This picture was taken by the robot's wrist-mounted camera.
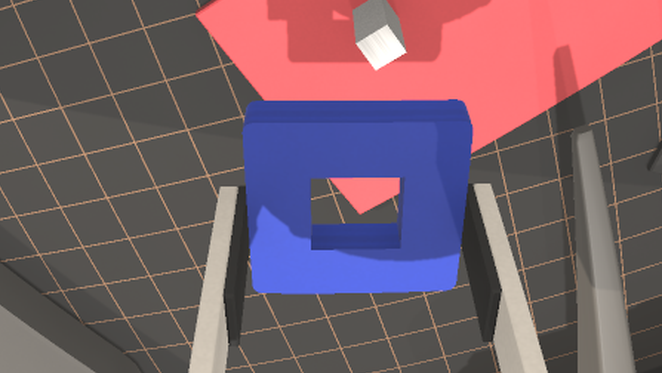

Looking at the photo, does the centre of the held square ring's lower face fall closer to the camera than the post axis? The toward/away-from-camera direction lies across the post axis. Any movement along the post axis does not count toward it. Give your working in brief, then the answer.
Leading end at (355, 189), post at (381, 47)
Gap along the axis ≈ 45.7 mm
Pushed straight on, it lands at (346, 67)
Its miss has a component of 15.8 px farther from the camera
Scale that way ≈ 3.96 px/mm
Offset = 15.8 / 3.96 = 4.0 mm
So: no
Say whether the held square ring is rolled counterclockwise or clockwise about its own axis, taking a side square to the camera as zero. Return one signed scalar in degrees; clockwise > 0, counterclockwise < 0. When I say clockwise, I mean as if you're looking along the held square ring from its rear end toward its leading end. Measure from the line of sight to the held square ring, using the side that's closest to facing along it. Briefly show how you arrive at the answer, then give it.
Across its leading end, its midline runs from (250, 189) to (458, 187)
Square to the camera, that would run from (251, 195) to (458, 181)
So it's rolled about 4° clockwise
So: 4
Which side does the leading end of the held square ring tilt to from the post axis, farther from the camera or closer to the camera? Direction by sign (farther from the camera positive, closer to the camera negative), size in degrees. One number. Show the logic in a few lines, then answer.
Leading end at (355, 189)
10 mm back along its center line: (357, 224)
If it were straight, that would be at (357, 225)
The difference has a component of 0.5 px closer to the camera
At about 4.63 px/mm, that's 0.5 / 4.63 = 0.1 mm
Its rear end leans asin(0.1 / 10) = 1° that way, so its leading end points farther from the camera
So: 1
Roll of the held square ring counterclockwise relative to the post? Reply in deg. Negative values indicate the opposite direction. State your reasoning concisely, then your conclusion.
Across its leading end, its midline runs from (250, 189) to (458, 187)
Matched to the post, that would run from (270, 234) to (445, 139)
So it's rolled about 34° clockwise
So: -34
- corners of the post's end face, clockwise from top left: (355, 43), (387, 24), (406, 52), (375, 70)
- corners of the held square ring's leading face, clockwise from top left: (245, 99), (467, 98), (450, 264), (255, 266)
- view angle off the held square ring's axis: 36 degrees
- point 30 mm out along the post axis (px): (392, 118)
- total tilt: 1 degree
